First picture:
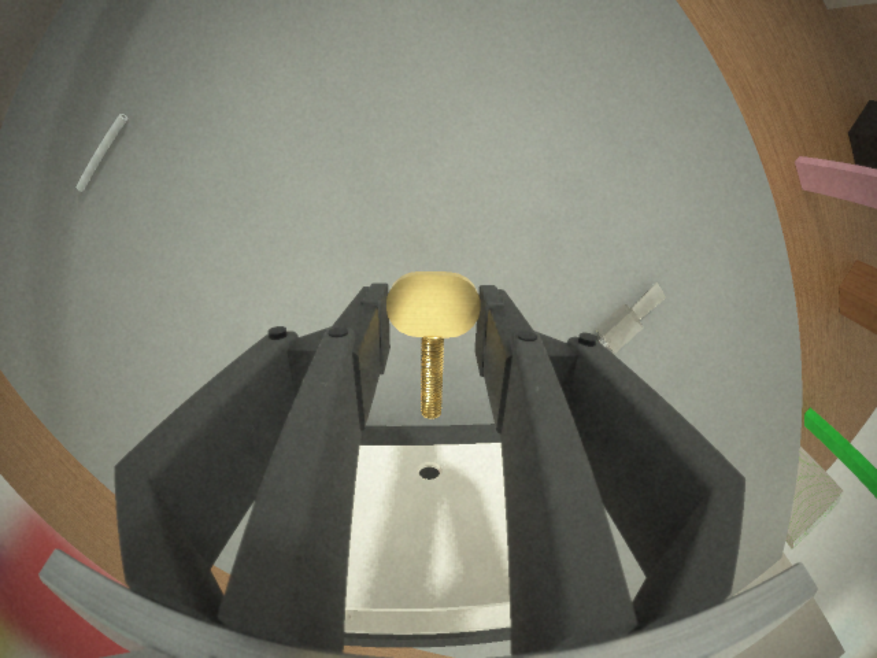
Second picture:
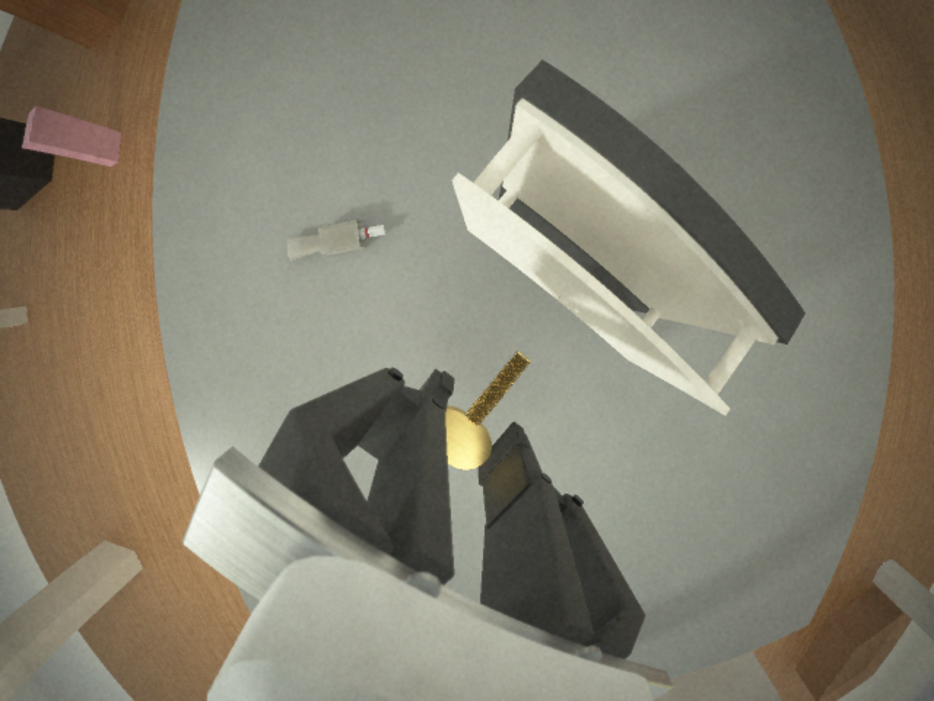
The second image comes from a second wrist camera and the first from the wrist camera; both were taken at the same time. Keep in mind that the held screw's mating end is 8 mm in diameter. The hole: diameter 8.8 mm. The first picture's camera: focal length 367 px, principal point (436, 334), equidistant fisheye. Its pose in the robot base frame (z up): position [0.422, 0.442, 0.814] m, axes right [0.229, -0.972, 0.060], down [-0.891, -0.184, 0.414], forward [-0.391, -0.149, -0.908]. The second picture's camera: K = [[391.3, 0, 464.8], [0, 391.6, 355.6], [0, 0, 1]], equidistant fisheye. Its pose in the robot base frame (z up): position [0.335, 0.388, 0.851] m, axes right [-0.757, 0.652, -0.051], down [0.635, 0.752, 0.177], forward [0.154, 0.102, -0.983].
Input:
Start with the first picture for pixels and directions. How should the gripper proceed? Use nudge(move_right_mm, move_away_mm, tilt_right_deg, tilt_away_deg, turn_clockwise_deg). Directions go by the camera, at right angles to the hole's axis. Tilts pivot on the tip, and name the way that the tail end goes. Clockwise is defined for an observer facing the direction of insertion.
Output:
nudge(-0.3, -5.4, 0, 0, 0)
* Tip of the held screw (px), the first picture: (431, 413)
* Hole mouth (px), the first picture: (429, 470)
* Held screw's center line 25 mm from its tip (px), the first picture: (432, 355)
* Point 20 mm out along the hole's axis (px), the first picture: (429, 433)
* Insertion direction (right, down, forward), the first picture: [-0.02, 0.91, 0.41]
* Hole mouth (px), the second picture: (569, 305)
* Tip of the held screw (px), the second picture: (524, 355)
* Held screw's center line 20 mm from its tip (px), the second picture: (492, 395)
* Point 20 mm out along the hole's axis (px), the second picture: (536, 347)
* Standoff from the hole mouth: 25.9 mm
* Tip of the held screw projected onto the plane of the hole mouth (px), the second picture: (565, 303)
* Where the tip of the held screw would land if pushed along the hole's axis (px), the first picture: (430, 461)
